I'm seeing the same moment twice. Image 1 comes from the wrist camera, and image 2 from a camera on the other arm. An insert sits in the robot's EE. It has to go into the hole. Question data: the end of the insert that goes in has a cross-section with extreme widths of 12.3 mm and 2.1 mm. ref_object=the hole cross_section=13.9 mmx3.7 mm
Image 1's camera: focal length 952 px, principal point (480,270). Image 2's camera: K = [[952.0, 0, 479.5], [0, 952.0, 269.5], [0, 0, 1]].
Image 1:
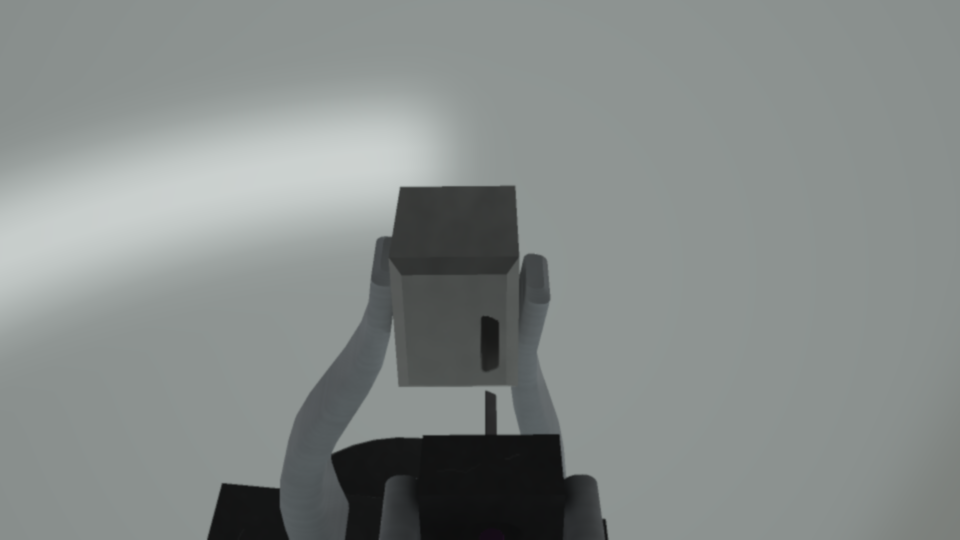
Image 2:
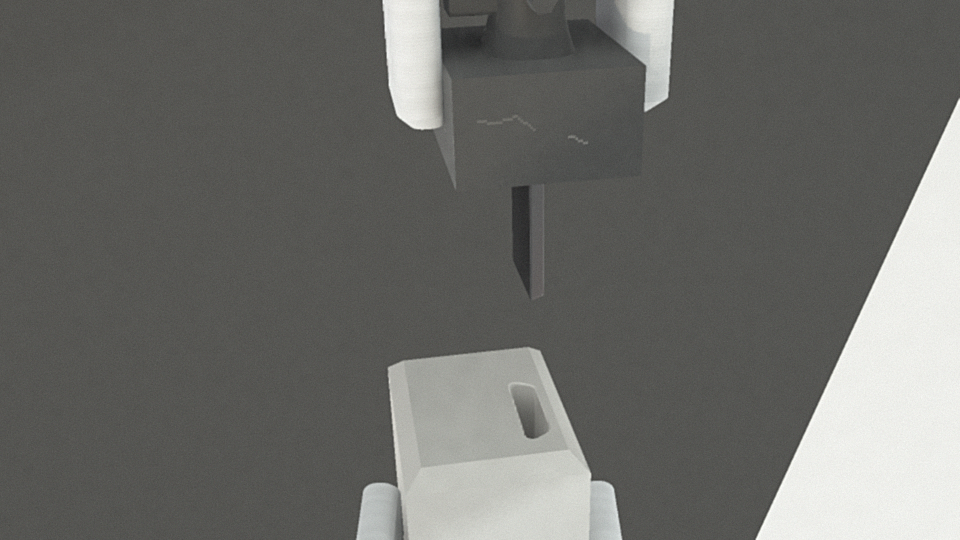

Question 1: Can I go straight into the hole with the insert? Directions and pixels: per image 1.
Yes. It's lined up and straight, so push it straight in.
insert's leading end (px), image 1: (490,415)
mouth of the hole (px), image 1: (490,344)
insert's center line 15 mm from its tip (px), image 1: (491,475)
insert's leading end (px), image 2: (528,279)
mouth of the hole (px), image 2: (529,408)
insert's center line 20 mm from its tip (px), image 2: (527,136)
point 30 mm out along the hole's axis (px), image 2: (528,216)
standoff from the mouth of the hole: 21 mm
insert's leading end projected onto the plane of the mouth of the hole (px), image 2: (529,408)
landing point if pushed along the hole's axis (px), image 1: (490,344)
